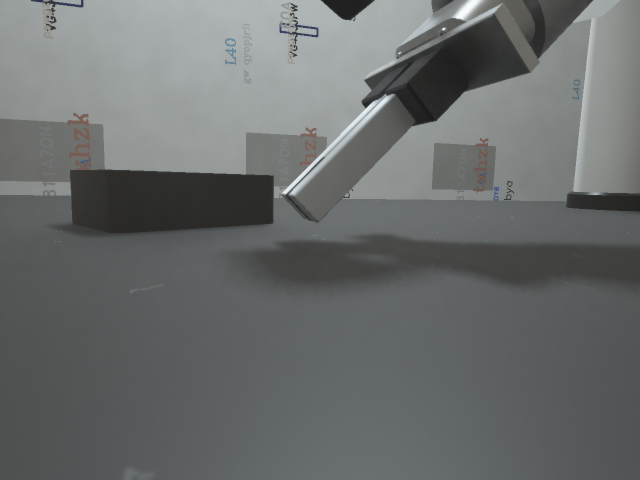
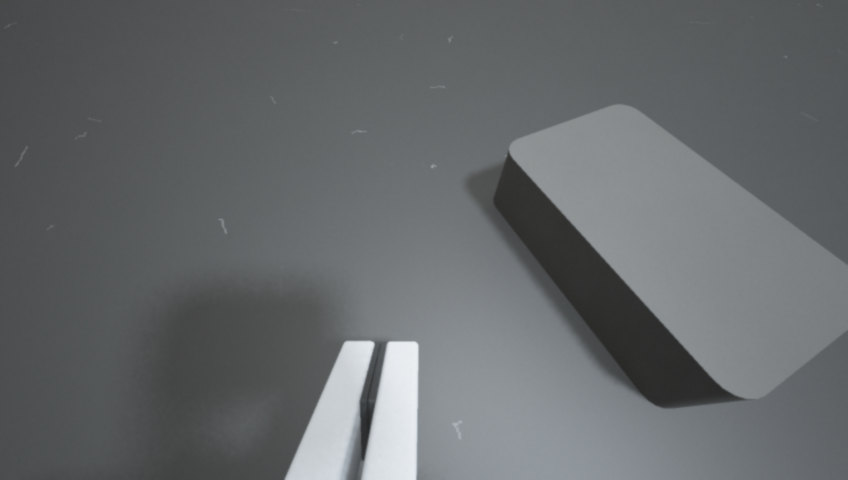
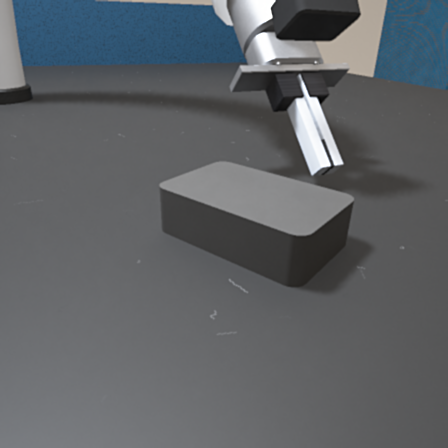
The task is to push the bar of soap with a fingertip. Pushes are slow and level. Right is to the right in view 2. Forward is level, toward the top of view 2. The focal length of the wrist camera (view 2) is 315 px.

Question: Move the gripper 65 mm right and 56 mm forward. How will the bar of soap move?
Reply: It slides, and turns clockwise by about 25° (seen from above).
